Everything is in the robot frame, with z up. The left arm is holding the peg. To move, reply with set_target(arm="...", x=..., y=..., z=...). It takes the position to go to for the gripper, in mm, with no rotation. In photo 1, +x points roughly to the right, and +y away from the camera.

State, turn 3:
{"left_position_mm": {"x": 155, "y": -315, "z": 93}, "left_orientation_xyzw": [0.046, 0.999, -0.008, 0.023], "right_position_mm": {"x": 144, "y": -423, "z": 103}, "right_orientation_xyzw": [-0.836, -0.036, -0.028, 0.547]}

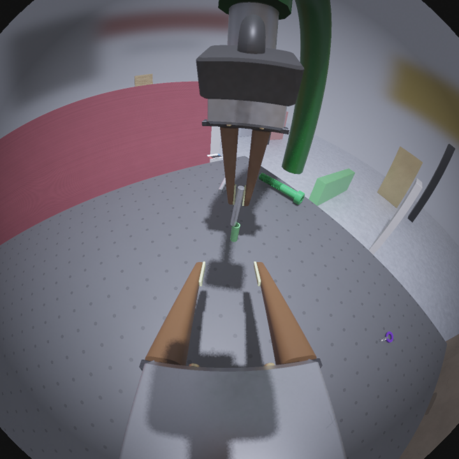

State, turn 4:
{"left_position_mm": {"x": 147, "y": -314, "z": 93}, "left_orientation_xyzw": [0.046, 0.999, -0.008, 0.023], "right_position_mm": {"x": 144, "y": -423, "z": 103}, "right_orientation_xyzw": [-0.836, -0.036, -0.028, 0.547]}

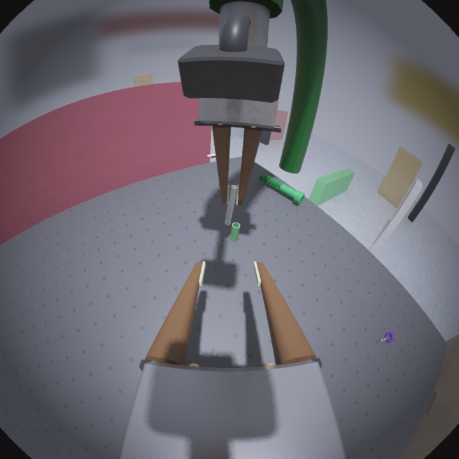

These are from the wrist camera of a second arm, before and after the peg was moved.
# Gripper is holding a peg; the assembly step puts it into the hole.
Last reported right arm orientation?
[-0.836, -0.036, -0.028, 0.547]
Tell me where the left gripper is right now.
{"x": 147, "y": -314, "z": 93}
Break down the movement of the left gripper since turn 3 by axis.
{"x": -8, "y": 1, "z": 0}
